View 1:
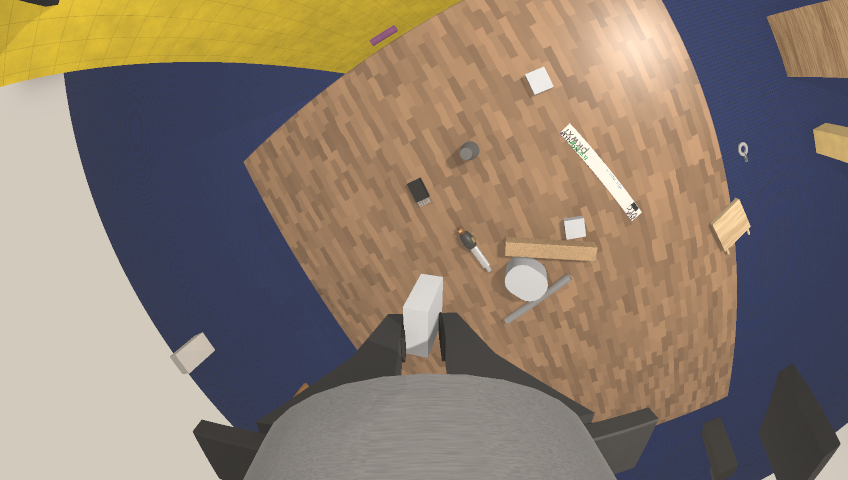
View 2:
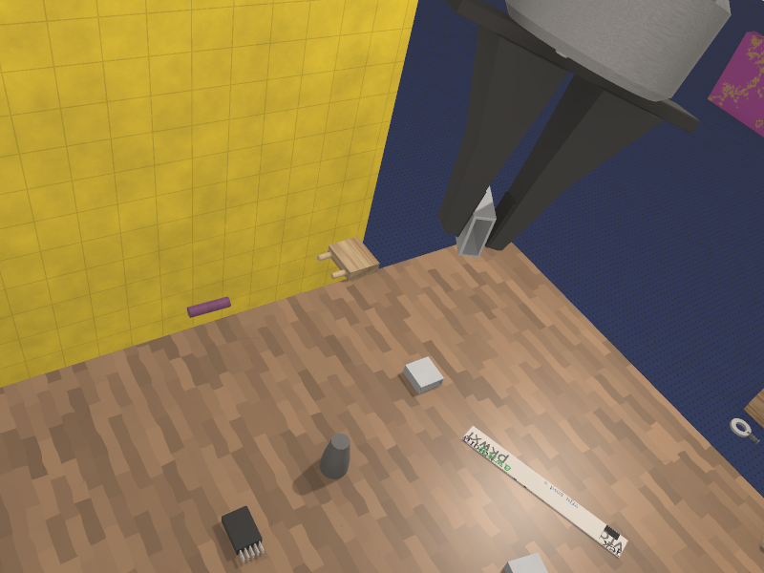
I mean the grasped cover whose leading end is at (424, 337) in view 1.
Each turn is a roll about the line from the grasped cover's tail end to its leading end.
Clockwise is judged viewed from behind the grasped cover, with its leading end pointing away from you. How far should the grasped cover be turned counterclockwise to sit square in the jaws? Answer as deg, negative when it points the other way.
17
